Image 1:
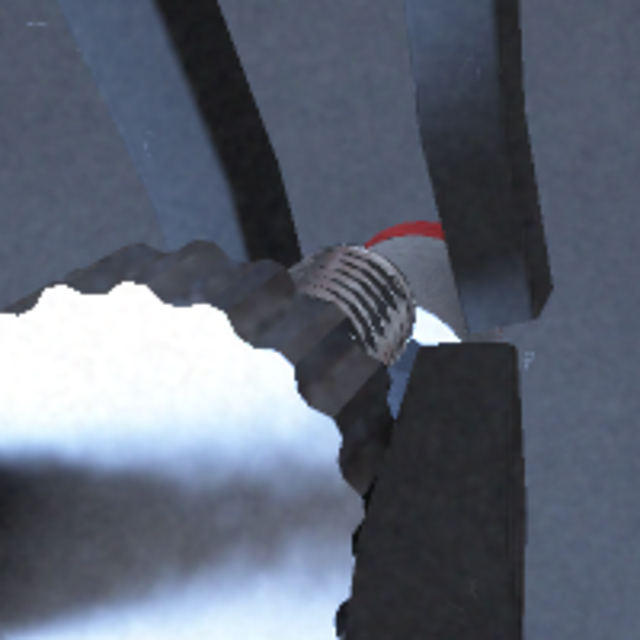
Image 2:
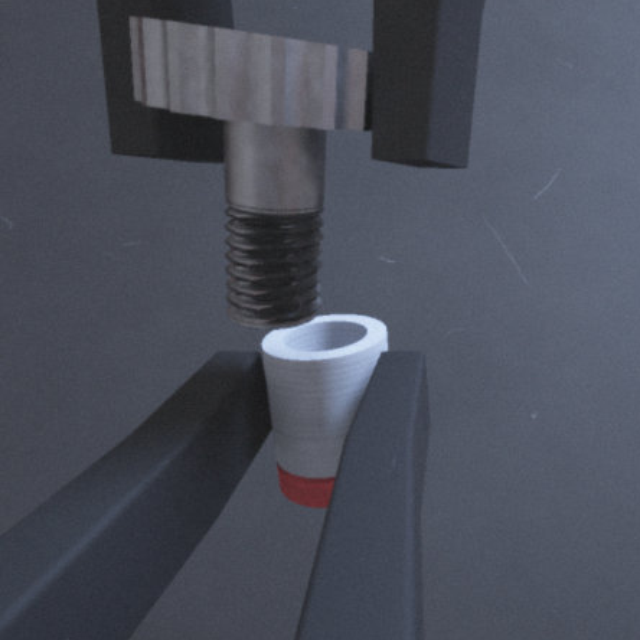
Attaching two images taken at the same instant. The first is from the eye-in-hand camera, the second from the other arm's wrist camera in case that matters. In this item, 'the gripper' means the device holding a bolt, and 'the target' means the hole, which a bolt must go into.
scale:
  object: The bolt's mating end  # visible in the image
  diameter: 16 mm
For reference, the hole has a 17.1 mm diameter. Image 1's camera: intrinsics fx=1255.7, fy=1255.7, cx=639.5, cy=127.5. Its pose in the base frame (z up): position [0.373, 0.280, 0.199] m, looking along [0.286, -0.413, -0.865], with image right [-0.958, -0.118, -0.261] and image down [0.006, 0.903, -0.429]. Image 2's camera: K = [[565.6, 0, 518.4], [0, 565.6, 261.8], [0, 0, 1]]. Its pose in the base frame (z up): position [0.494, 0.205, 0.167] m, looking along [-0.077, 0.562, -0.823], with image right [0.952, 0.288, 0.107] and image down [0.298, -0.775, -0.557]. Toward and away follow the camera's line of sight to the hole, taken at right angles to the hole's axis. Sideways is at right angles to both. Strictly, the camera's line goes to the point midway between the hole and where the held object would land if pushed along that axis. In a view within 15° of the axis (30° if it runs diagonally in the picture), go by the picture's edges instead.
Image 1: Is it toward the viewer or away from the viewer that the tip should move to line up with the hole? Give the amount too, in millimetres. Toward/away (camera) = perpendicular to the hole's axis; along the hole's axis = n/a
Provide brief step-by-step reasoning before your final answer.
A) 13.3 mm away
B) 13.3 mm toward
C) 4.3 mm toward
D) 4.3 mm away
Image 1: tip at [353, 306], hole at [379, 391]
Image 2: tip at [274, 312], hole at [326, 335]
Let g be the gap along the axis, d the offset away from image 1's camera, and s the offset to the right in image 1
s ≈ -7.8 mm
In image 1 it looks -7.4 mm out along the axis: 0.46 g + 0.89 d + 0.05 s = -7.4
In image 2 it looks 5.1 mm out along the axis: 0.93 g + 0.16 d + 0.32 s = 5.1
Solving: g = 10.5 mm, d = -13.3 mm
Final answer: A
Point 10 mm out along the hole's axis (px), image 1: [362, 427]
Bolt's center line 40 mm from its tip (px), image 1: [179, 470]
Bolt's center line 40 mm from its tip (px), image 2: [277, 83]
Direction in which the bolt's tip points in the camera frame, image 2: [-0.14, 0.95, 0.29]
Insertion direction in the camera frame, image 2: [0.00, 0.97, 0.26]
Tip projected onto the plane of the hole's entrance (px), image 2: [281, 366]
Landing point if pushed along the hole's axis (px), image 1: [373, 276]
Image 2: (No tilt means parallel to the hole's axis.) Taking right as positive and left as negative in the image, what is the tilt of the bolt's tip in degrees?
-6°
